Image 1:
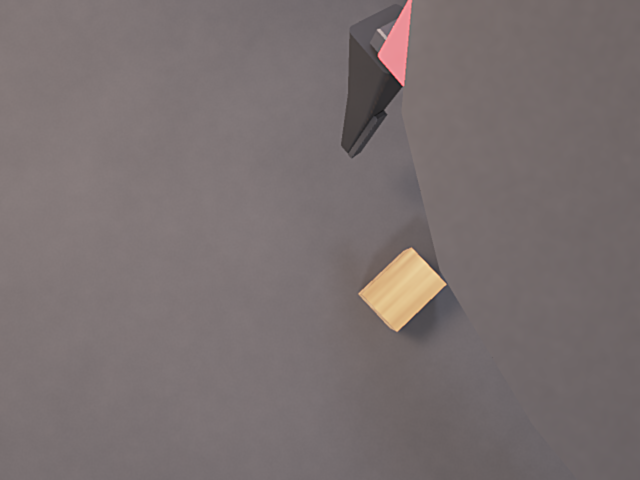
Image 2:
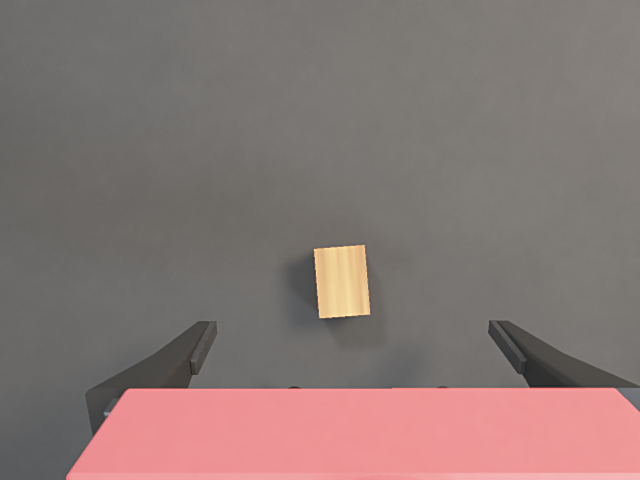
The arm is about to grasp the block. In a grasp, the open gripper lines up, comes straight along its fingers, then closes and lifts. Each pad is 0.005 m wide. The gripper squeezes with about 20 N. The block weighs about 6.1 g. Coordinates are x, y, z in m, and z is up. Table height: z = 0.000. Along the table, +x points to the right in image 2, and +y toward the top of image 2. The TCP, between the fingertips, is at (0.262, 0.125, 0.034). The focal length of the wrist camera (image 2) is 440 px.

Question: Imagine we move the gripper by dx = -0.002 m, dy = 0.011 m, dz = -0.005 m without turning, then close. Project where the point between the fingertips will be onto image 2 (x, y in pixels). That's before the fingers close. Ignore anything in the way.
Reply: (346, 295)

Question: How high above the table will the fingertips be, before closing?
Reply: 0.030 m

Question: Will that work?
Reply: No
